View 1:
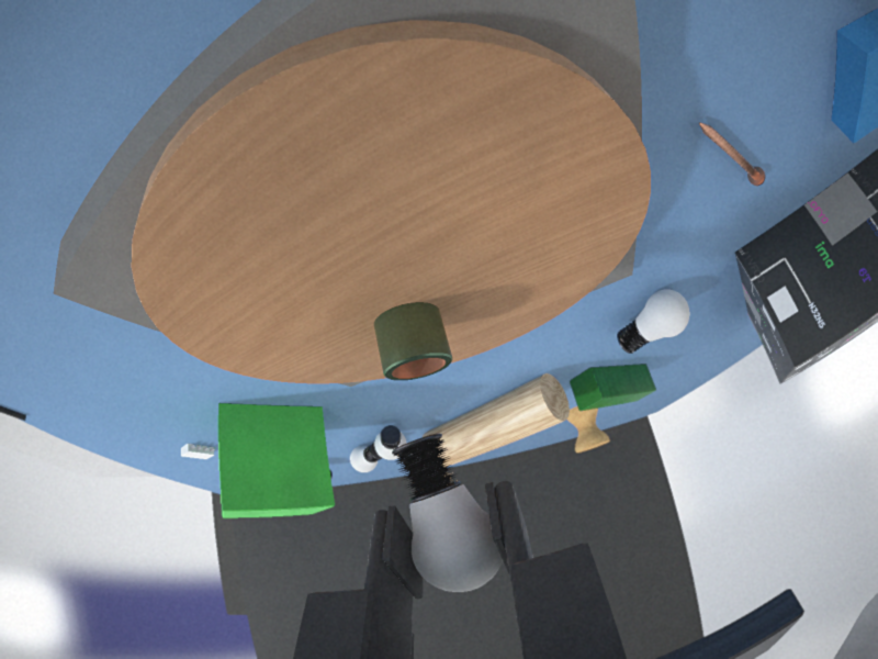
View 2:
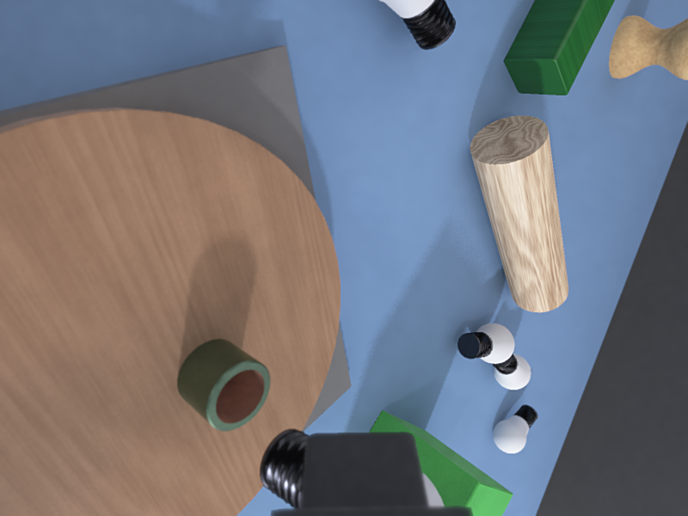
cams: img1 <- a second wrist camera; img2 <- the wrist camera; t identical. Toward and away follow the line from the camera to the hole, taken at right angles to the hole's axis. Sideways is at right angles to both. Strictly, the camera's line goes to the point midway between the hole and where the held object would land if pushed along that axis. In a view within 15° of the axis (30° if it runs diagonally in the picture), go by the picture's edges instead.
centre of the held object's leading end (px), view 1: (416, 442)
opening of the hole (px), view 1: (418, 368)
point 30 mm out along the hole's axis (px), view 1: (446, 479)
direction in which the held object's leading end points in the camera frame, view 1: [-0.36, -0.87, 0.35]
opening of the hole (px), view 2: (241, 396)
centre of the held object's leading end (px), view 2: (282, 457)
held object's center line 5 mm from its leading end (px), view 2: (297, 467)
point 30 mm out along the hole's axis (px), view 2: (323, 461)
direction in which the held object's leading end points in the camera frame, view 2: [-0.75, -0.14, 0.64]
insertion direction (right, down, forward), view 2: [-0.72, -0.26, 0.64]
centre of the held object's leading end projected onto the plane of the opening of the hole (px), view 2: (234, 415)
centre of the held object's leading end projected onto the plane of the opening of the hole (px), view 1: (400, 371)
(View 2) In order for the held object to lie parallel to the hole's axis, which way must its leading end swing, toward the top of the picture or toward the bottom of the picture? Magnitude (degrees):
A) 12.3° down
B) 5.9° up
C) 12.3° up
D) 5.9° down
B
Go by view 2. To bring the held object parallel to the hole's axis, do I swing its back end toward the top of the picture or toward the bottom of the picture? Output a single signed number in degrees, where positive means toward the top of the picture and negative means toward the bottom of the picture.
-5.9
